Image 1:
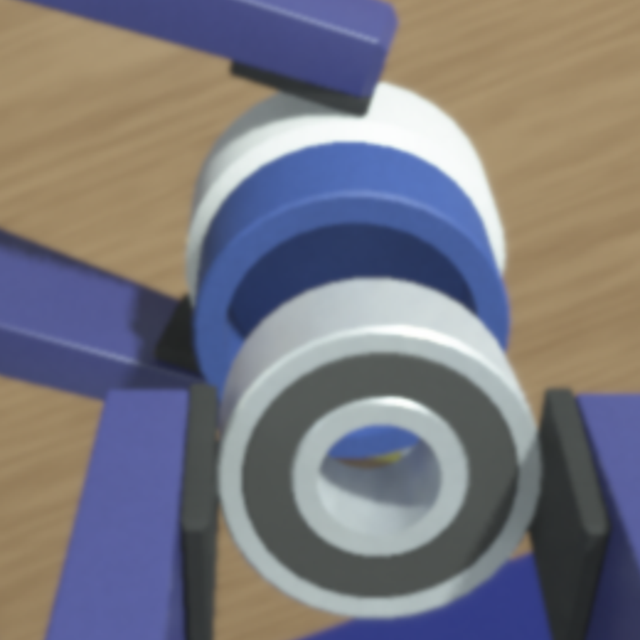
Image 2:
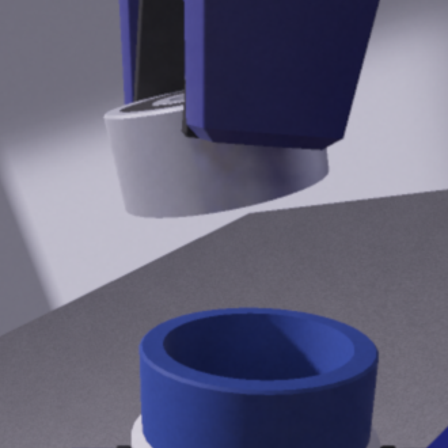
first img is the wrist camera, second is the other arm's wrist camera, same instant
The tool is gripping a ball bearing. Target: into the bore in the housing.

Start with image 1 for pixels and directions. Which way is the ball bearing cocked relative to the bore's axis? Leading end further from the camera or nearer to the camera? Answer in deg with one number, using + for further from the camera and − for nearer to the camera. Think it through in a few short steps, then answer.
If it were straight, the ball bearing would be seen about 37° from end-on
It's seen about 26° from end-on
Its back end leans 37 - 26 = 11° nearer to the camera, so its leading end points further from the camera
Answer: 11
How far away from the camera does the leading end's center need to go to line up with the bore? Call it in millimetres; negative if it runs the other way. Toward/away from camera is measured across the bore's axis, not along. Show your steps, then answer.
Image 1: leading end at (368, 418), bore at (350, 335)
Image 2: leading end at (225, 187), bore at (257, 342)
Let g be the gap along the axis, d the offset away from image 1's camera, and s the offset to the right in image 1
s ≈ 0.8 mm
In image 1 it looks 7.5 mm out along the axis: 0.54 g + 0.84 d = 7.5
In image 2 it looks 19.7 mm out along the axis: 0.94 g + 0.16 d + 0.31 s = 19.7
Solving: g = 21.5 mm, d = -4.9 mm
Answer: 4.9
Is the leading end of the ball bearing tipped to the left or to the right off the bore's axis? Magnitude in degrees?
2° left
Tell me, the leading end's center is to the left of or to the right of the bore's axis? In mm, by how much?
0.8 mm right
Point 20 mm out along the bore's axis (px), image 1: (362, 453)
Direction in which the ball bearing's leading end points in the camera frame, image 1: [0.01, -0.34, 0.94]
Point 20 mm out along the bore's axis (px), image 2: (263, 198)
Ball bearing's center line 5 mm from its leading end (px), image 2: (218, 147)
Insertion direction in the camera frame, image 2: [0.00, 0.92, 0.38]
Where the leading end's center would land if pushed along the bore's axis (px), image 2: (222, 345)
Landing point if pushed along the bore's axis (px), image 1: (354, 293)
